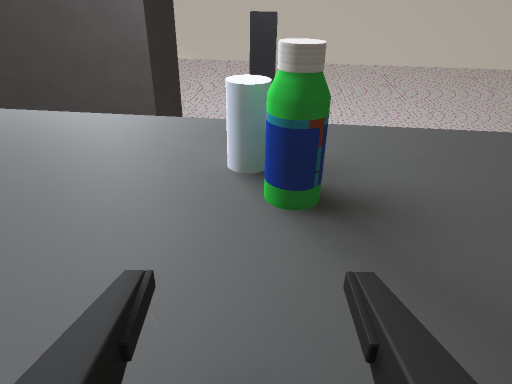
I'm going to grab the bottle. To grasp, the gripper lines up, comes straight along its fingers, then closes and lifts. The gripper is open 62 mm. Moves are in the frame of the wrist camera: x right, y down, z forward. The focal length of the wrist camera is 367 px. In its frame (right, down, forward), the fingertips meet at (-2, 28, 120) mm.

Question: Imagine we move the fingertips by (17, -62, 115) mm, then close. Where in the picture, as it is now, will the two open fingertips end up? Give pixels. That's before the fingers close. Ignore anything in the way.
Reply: (231, 138) and (328, 139)

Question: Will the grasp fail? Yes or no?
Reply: Yes

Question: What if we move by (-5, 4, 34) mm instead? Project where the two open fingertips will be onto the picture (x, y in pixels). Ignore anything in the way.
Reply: (165, 268) and (313, 269)

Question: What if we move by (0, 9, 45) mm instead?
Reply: (182, 273) and (320, 274)

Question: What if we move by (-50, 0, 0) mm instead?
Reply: (1, 277) and (192, 279)

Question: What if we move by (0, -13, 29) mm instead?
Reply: (174, 228) and (327, 229)

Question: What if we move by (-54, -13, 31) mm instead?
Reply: (44, 227) and (195, 229)

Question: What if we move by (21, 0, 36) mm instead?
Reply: (226, 258) and (372, 259)
